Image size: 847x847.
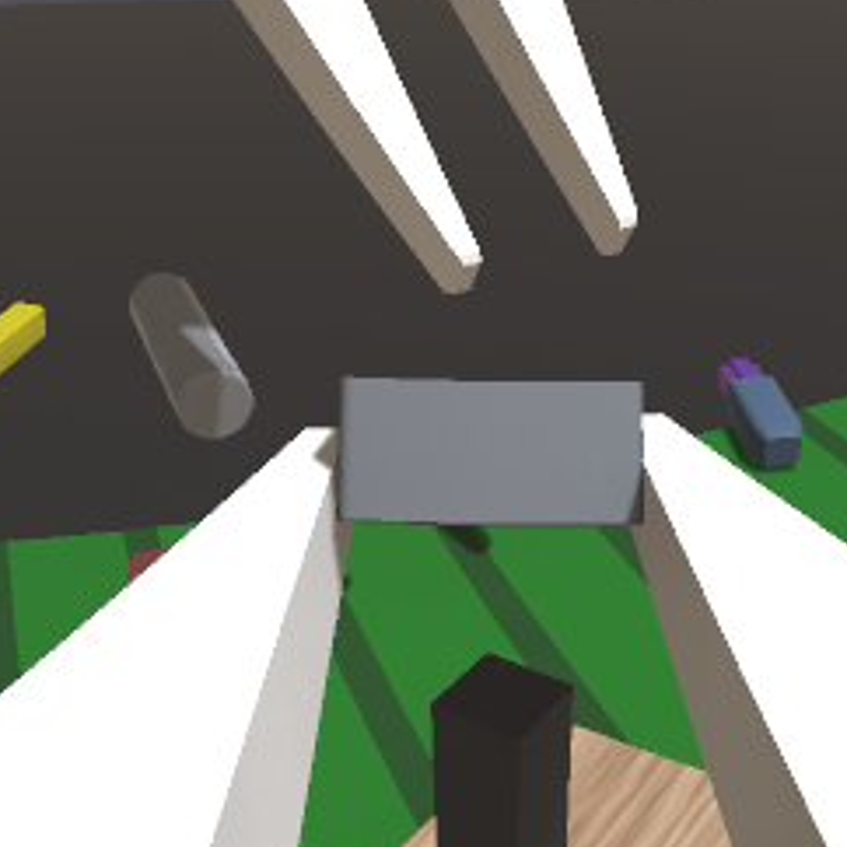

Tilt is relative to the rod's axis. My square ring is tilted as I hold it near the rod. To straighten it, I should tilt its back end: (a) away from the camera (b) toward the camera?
b
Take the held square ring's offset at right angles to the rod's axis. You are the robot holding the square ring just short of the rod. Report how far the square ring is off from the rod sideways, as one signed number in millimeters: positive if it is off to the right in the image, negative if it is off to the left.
-2.1 mm
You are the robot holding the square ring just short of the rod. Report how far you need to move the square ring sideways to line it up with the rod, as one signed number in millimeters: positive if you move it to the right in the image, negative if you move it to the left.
+2.1 mm
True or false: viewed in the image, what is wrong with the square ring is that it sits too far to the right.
False
